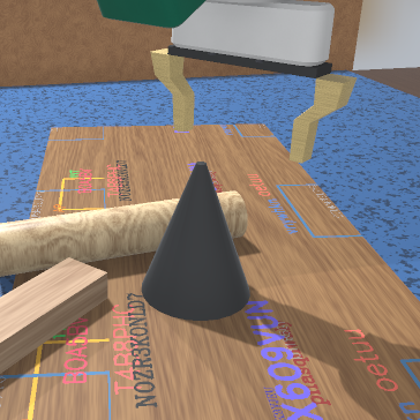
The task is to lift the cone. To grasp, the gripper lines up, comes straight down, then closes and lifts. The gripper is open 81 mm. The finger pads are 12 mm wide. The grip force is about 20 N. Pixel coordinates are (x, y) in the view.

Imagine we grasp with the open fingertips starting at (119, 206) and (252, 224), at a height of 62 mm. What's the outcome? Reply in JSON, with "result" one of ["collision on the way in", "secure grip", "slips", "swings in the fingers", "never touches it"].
{"result": "never touches it"}
